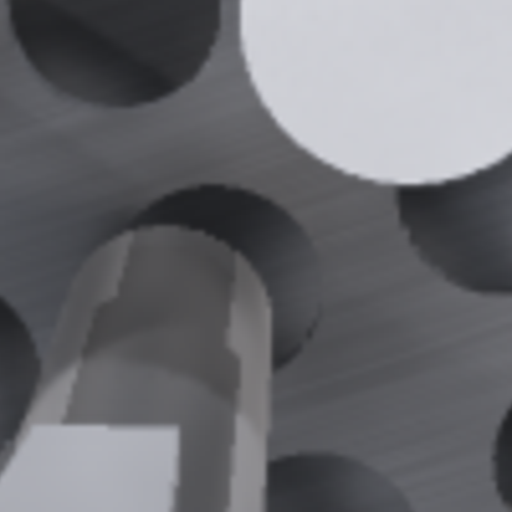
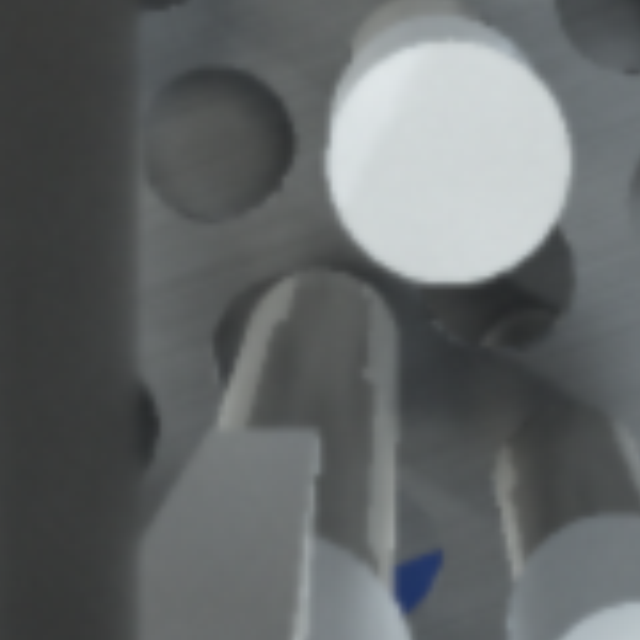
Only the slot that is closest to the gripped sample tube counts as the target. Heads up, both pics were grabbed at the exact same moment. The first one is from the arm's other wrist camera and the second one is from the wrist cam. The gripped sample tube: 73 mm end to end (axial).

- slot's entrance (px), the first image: [216, 287]
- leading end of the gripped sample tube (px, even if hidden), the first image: [168, 319]
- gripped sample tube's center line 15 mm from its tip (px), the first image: [154, 392]
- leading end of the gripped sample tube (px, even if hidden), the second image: [322, 342]
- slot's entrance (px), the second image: [290, 353]
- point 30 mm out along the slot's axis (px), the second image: [274, 482]
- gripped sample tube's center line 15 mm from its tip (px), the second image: [312, 400]
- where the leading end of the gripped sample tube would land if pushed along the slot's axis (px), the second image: [323, 334]
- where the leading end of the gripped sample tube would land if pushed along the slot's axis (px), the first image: [171, 309]
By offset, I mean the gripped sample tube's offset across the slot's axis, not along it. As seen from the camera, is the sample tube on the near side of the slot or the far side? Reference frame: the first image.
far
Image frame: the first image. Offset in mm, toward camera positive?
-3 mm
